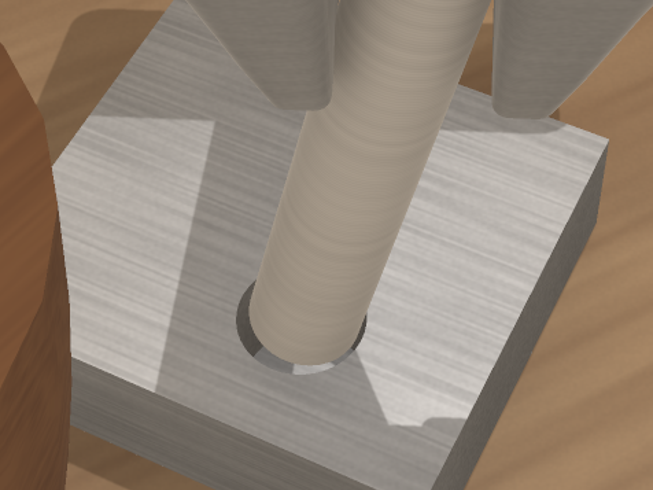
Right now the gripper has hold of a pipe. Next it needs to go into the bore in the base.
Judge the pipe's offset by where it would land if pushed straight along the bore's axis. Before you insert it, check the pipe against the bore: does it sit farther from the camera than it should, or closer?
Closer
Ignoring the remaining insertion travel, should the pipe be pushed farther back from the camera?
Yes.
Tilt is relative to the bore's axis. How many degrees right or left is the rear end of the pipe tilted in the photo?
11° right.
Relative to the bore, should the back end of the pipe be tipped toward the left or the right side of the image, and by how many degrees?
Toward the left side, 11 degrees
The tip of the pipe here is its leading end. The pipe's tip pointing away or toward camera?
away
